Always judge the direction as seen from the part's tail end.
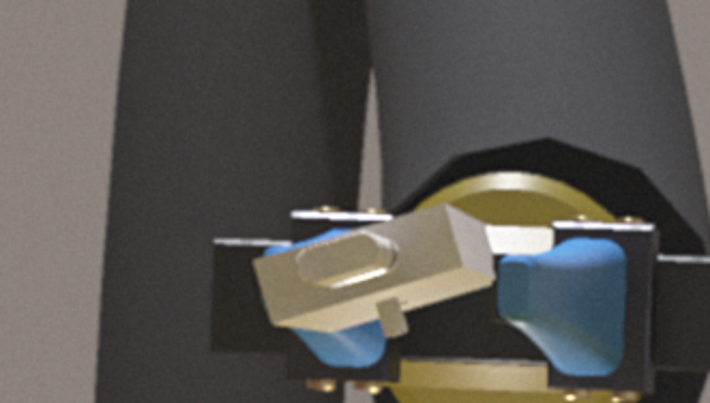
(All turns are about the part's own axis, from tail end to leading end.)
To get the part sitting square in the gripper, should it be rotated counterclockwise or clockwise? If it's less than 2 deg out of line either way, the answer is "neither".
Counterclockwise
